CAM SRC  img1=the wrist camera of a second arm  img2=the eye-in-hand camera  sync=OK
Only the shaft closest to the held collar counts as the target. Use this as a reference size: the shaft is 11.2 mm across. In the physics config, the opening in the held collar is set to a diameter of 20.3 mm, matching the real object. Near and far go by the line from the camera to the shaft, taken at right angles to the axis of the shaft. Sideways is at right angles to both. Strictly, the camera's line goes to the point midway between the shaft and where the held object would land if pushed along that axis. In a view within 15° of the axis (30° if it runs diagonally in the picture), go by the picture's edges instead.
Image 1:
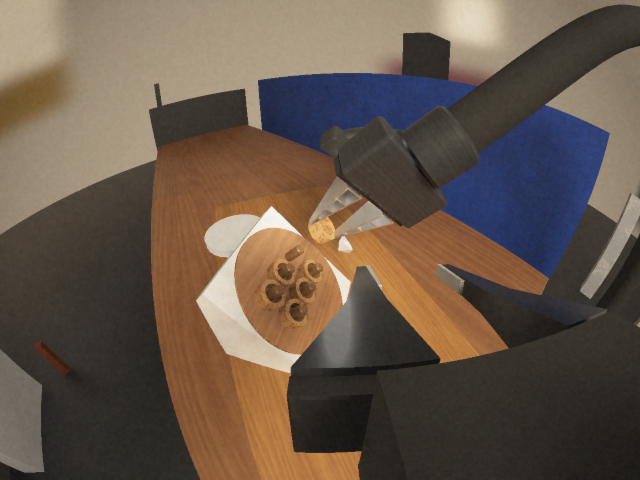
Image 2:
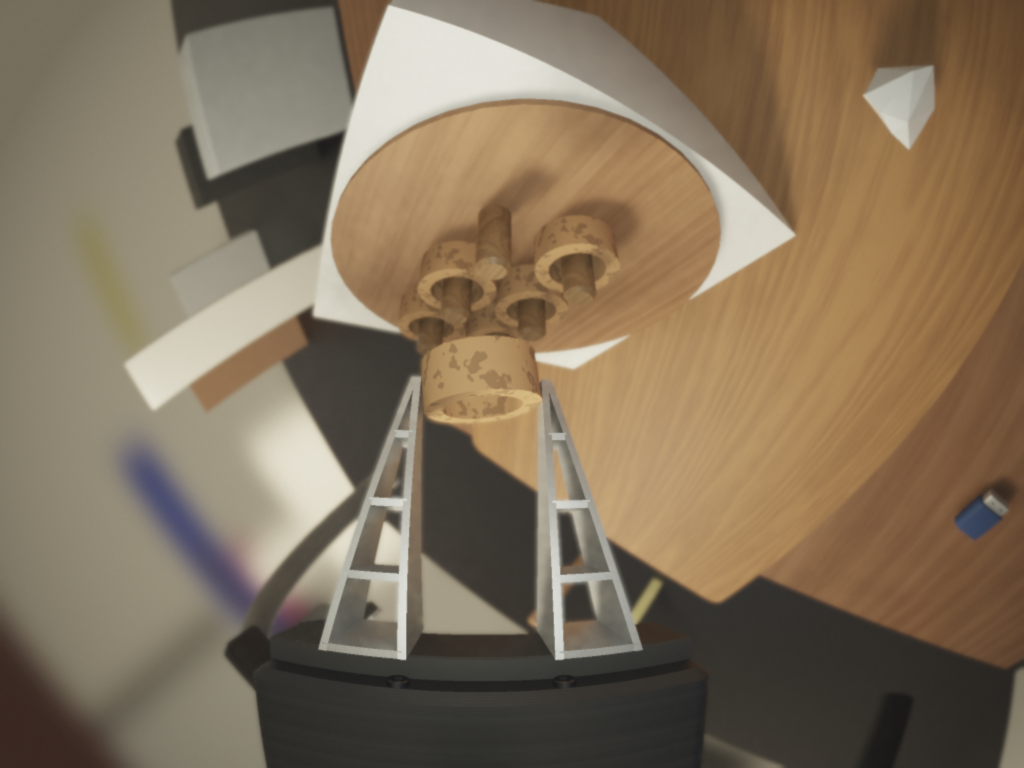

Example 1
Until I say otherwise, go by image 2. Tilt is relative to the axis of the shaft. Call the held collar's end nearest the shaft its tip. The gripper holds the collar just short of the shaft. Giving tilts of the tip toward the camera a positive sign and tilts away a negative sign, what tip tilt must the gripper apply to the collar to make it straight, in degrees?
-1.7°
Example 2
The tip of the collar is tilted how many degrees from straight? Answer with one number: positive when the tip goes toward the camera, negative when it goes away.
+1.7°
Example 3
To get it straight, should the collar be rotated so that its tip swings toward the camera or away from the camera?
Away from the camera
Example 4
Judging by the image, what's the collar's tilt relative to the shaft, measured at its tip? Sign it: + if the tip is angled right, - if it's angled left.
-6.8°
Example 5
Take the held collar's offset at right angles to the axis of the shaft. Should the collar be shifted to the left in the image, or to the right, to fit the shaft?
It should be shifted to the right.
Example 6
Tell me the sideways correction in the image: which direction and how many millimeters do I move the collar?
Right, 3.5 mm
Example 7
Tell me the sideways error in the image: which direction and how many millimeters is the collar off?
Left, 3.5 mm
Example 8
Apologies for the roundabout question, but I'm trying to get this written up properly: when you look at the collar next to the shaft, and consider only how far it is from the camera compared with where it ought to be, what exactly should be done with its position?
Move it farther from the camera
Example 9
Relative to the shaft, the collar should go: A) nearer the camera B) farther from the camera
B
